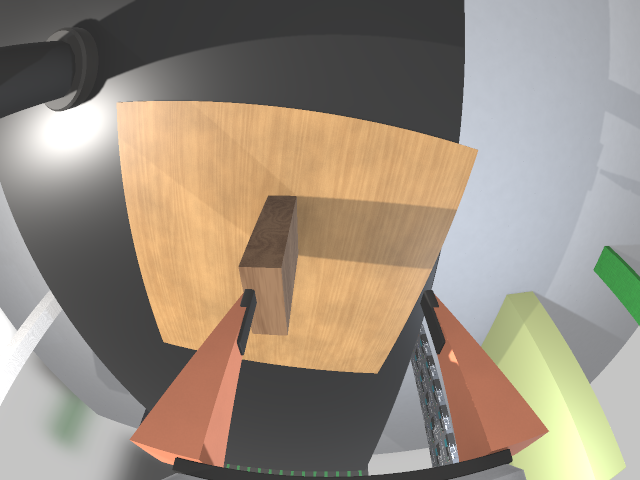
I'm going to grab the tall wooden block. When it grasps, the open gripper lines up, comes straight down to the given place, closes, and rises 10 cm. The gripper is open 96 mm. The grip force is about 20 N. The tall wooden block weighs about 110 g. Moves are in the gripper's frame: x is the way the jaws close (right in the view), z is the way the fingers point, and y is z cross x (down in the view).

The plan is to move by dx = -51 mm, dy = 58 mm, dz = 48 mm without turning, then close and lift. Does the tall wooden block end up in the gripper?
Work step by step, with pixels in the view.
Open fingertips: (217, 303) and (330, 308)
Their height above the table: 78 mm
Way in: clear.
The fingers overlap it by 30 mm from their tips.
Width at the pads: 26 mm
Once gripped, the pads press on it head-on.
Weight: about 110 g
Center of mass: (275, 258), 32 mm horizontally from the middle of where it's gripped
The pads can hold that.
Answer: Yes.

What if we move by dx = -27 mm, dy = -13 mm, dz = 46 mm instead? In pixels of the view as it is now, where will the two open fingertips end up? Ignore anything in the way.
(229, 233) and (370, 235)

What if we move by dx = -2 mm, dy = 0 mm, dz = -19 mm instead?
(245, 320) and (426, 320)
